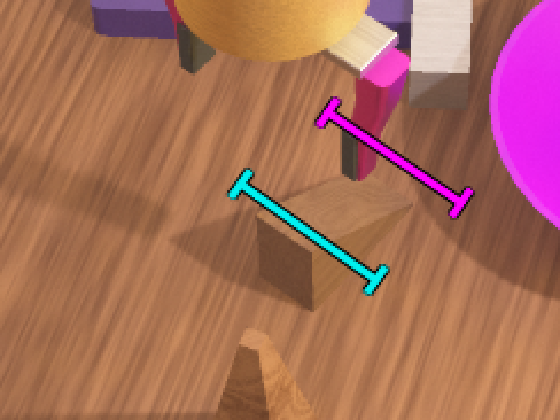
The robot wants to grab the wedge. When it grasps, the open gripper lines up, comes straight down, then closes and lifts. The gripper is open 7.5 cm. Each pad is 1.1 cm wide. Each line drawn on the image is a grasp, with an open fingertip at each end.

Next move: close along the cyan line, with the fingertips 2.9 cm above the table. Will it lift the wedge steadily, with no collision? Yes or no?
Yes
